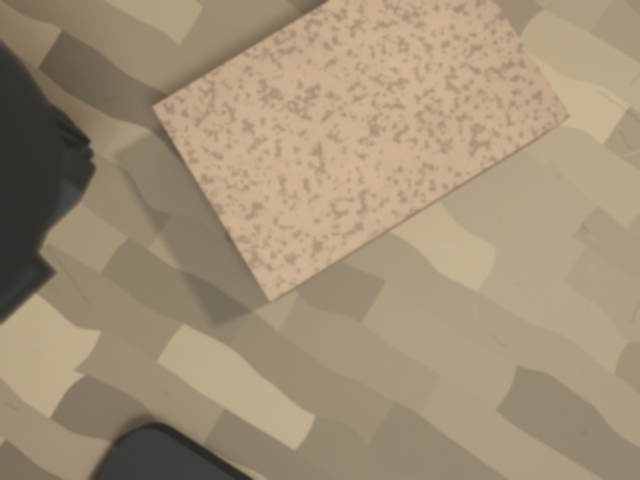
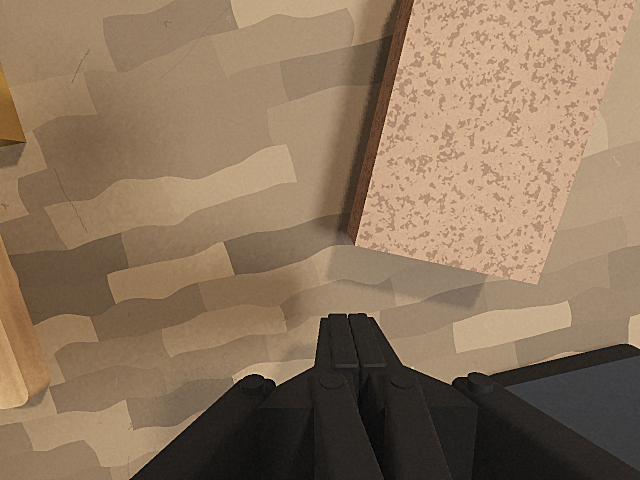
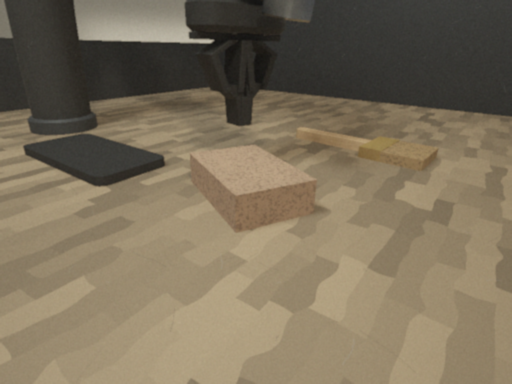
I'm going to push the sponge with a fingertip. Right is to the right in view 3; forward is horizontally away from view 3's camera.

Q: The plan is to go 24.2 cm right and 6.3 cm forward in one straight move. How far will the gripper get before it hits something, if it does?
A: All the way
